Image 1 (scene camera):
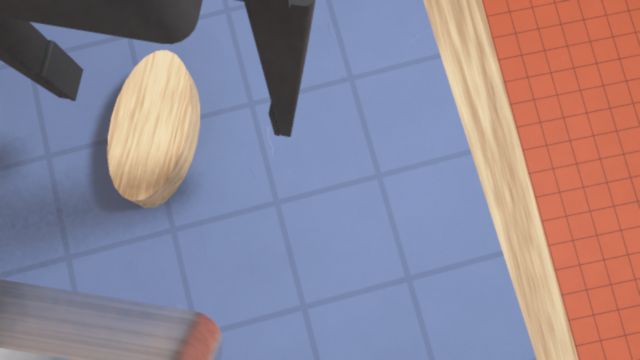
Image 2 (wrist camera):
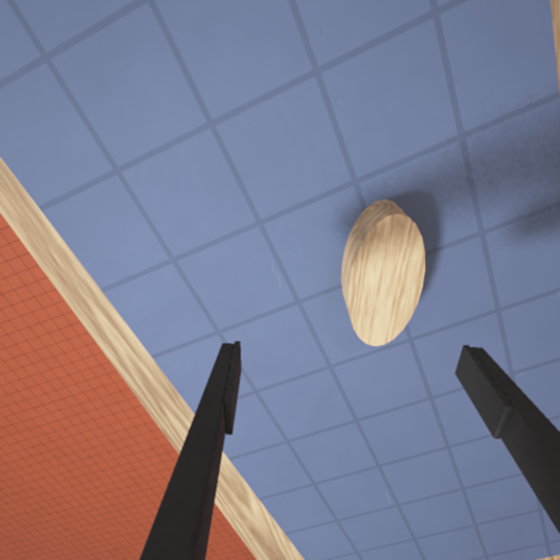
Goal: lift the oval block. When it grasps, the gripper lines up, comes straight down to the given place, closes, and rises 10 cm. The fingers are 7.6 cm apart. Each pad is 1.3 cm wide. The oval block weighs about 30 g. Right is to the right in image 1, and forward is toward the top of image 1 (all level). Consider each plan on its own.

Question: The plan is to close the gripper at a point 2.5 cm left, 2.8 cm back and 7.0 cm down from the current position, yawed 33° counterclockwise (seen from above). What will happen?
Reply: It slips out as the fingers close.

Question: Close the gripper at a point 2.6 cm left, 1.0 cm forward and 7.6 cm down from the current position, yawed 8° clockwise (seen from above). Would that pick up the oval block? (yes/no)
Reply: yes

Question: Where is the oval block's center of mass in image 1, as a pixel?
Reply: (155, 130)

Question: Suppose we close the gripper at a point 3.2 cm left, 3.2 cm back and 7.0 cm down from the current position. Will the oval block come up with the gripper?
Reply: No.

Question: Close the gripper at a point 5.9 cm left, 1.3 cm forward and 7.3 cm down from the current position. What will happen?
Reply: A finger hits the oval block on the way in.

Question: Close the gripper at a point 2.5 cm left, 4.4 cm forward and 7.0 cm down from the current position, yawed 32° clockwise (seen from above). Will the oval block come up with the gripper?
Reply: No
